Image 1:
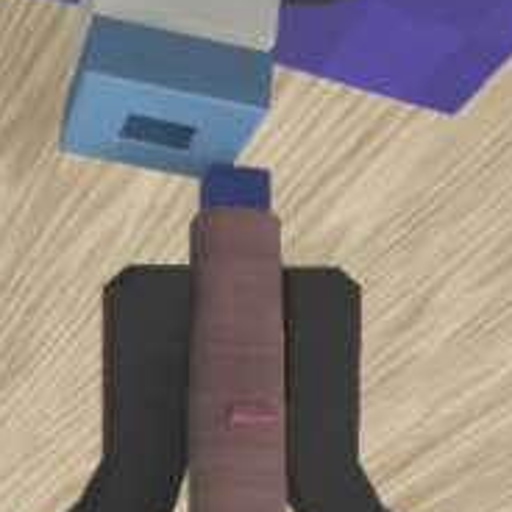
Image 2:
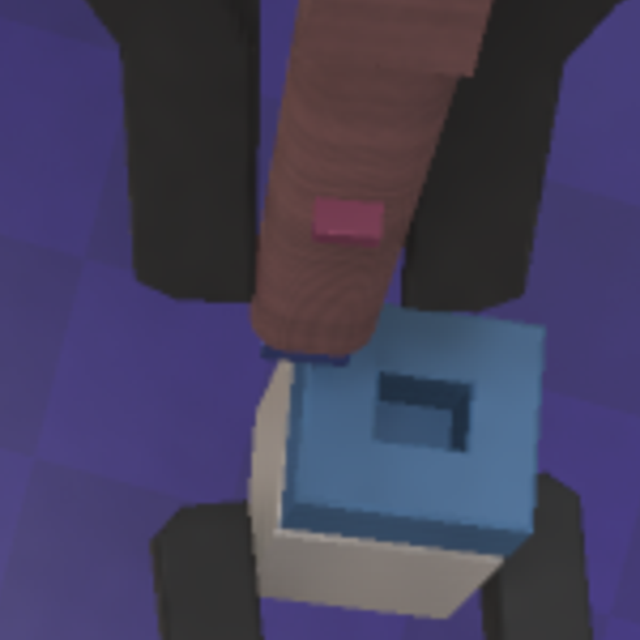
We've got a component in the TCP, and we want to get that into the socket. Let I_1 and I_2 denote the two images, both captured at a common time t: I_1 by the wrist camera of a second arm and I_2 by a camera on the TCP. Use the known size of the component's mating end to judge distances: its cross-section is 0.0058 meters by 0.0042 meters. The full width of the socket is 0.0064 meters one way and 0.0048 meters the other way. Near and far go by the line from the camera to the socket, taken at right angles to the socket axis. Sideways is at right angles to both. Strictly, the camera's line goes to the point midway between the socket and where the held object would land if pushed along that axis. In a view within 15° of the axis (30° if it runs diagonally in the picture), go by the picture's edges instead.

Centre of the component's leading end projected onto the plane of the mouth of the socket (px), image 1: (234, 171)
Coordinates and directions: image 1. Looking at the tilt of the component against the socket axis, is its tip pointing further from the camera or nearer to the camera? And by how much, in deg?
Nearer, 1°
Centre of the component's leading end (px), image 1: (234, 174)
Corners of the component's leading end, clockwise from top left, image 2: (264, 300), (351, 309), (347, 368), (260, 360)
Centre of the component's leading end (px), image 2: (305, 334)
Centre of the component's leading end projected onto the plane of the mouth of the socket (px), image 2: (304, 337)
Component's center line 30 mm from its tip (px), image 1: (236, 484)
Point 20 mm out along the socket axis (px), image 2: (513, 280)
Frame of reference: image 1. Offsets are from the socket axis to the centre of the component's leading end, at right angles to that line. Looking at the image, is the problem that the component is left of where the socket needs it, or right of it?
It's right of it.
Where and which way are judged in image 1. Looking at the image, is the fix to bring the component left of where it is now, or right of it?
The fix is to bring it left.
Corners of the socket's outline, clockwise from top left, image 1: (129, 114), (198, 129), (185, 152), (118, 139)
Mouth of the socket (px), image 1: (157, 134)
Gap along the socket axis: 0.4 mm
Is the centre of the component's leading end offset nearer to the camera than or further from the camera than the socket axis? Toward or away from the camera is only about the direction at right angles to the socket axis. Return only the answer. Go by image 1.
Further
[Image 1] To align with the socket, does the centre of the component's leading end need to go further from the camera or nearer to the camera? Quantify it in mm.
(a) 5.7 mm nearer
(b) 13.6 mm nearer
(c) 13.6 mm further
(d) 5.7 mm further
a
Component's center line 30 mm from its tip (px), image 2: (365, 93)
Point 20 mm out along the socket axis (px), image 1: (133, 339)
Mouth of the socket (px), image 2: (423, 410)
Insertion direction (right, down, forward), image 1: [0.12, -0.94, 0.32]
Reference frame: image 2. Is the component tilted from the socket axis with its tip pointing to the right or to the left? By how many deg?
Right, 5°
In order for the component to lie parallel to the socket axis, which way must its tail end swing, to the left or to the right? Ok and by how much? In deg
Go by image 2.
Right, 5°
